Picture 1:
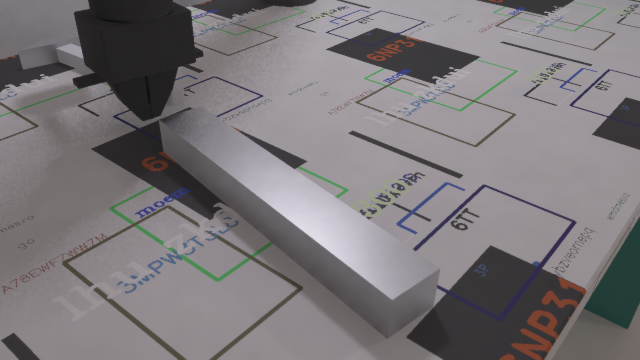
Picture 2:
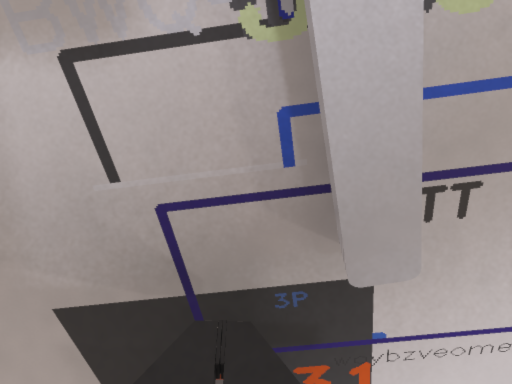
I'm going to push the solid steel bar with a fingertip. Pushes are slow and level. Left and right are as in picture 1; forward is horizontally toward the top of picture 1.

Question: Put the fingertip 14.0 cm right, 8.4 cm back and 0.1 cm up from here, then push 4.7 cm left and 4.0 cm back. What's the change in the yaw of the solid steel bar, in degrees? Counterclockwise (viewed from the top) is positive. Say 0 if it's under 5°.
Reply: 24
